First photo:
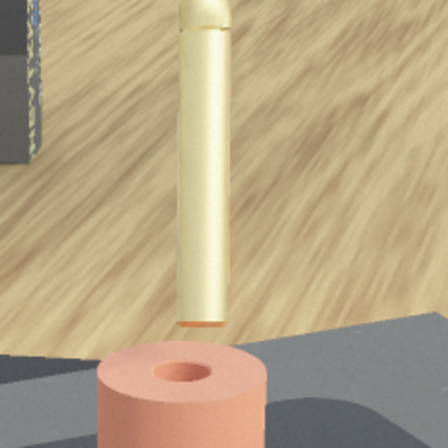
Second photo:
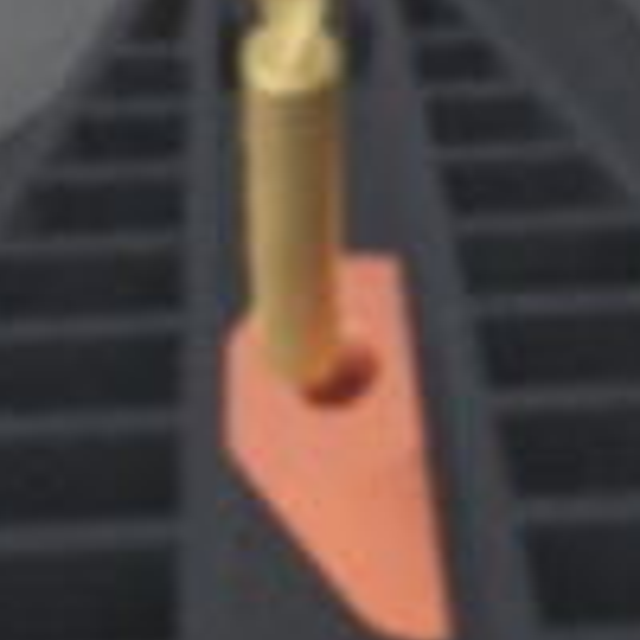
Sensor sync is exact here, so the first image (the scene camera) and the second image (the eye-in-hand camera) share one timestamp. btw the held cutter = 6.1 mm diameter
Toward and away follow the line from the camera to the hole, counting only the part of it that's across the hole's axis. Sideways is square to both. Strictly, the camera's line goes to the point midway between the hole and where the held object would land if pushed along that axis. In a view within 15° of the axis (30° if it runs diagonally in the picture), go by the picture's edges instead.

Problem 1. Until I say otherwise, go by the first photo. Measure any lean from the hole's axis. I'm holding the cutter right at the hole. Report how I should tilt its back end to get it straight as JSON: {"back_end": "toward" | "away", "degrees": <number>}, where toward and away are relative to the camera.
{"back_end": "toward", "degrees": 21}
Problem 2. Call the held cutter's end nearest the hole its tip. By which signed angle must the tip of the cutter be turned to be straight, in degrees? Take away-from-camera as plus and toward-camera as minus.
+21°
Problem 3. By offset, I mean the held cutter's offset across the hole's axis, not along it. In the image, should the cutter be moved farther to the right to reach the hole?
No
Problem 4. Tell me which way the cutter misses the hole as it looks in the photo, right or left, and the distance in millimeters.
Right, 2.3 millimeters
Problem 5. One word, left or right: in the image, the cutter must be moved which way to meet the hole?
left
